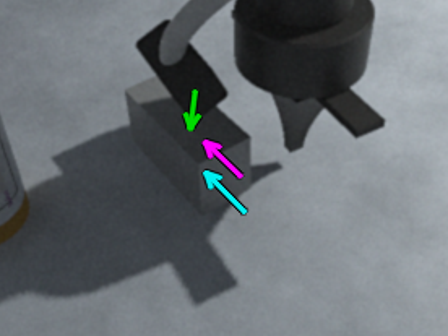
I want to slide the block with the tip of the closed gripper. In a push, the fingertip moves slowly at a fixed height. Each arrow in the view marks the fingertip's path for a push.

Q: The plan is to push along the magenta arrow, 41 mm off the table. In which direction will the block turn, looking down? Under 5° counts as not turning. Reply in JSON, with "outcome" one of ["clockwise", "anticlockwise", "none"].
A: {"outcome": "none"}
